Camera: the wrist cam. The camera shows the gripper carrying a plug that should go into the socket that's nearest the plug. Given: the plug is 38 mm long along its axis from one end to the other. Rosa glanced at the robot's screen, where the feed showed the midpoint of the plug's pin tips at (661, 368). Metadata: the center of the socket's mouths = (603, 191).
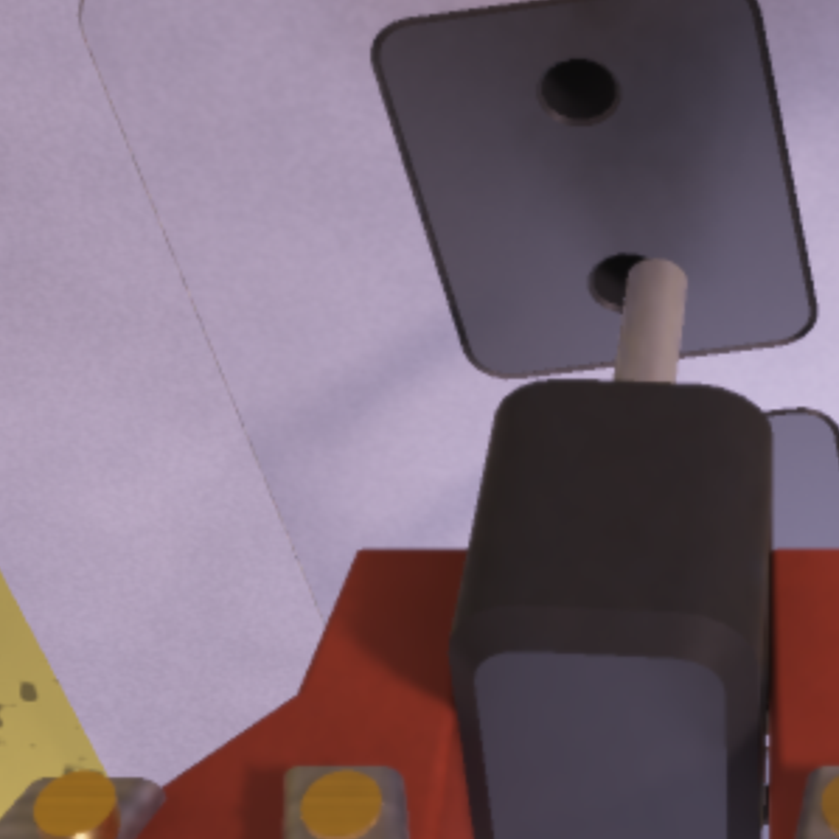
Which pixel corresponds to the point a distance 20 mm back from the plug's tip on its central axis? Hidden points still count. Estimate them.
(636, 575)

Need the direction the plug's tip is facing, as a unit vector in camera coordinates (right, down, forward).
[0.06, -0.62, 0.78]

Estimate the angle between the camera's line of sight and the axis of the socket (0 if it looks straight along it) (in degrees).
39°

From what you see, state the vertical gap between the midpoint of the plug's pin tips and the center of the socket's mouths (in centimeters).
0.98 cm

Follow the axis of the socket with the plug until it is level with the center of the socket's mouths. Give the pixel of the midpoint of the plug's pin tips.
(664, 283)

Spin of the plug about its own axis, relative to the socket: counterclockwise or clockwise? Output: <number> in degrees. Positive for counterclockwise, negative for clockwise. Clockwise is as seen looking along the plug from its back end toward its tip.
-9

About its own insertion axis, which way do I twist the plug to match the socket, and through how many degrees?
Counterclockwise, through 9 degrees.

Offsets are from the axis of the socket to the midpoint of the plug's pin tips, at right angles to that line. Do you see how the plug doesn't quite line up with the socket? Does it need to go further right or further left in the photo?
It needs to go further left.

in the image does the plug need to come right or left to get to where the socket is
left

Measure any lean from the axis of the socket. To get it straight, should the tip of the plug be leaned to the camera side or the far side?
Lean it 3° to the far side.

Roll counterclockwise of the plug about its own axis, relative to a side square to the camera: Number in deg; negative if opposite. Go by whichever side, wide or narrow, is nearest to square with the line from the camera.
6

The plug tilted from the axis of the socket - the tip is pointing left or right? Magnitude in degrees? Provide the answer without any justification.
right, 3°

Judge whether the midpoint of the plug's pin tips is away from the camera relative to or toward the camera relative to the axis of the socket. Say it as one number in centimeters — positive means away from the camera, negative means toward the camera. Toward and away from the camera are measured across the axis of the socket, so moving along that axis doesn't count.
0.90

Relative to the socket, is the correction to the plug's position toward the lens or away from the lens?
Toward the lens
